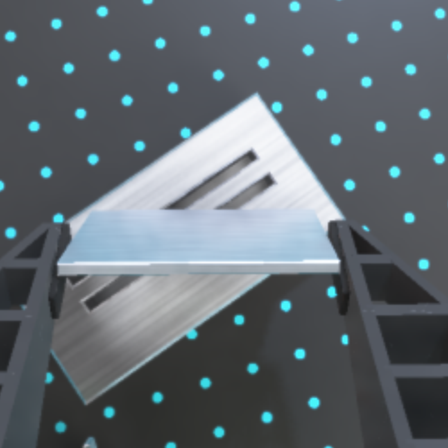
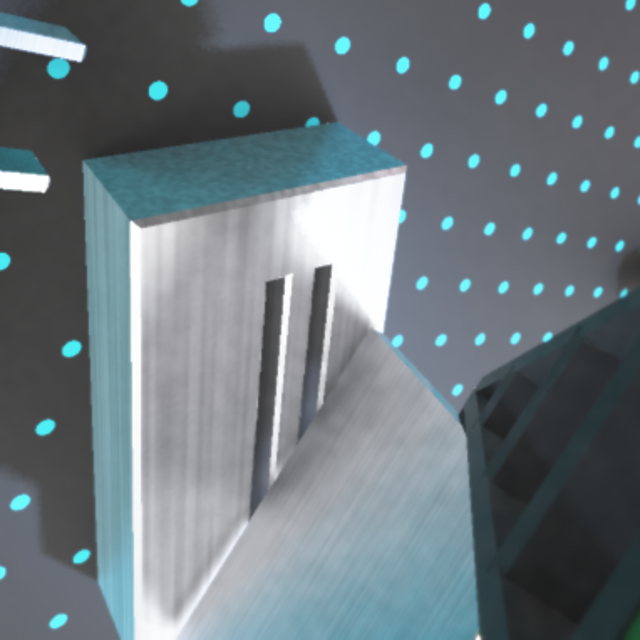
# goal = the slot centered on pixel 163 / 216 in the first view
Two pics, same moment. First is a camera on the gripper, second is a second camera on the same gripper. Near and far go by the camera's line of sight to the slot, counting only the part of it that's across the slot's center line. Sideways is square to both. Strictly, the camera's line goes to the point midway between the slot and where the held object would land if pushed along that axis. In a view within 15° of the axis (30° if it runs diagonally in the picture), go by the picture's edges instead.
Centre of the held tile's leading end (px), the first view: (203,214)
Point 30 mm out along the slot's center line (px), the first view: (154,213)
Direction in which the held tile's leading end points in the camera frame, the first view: [-0.02, -0.14, 0.99]
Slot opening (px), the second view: (309,424)
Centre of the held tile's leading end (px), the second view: (279,483)
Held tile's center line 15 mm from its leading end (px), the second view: (319,566)
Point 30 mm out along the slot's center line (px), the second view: (460,609)
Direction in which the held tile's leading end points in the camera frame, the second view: [-0.40, -0.23, 0.89]
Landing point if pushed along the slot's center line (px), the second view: (276,479)
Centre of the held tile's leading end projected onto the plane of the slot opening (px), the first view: (203,214)

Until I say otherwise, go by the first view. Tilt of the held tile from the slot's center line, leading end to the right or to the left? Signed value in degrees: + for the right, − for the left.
1

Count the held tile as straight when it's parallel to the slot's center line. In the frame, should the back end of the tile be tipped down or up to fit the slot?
up

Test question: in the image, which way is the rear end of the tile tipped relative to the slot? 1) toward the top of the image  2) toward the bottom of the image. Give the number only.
2

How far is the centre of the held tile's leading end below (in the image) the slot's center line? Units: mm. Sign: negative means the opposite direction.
0

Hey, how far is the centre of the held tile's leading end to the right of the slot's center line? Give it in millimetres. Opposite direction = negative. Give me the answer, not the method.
9

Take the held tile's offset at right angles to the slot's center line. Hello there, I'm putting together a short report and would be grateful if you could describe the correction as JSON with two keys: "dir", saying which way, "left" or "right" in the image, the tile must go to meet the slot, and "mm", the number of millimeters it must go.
{"dir": "left", "mm": 9}

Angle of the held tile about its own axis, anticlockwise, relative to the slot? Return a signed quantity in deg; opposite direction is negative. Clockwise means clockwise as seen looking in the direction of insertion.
-34

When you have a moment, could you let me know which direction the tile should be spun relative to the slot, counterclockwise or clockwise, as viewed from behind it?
Counterclockwise

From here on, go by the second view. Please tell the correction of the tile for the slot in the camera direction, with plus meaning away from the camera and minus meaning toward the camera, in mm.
-4 mm

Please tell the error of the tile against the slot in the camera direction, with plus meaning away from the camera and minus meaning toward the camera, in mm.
+4 mm

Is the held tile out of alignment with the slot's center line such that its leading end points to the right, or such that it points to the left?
Right

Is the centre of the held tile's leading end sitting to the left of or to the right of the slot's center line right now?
Left

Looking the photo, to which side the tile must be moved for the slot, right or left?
Right
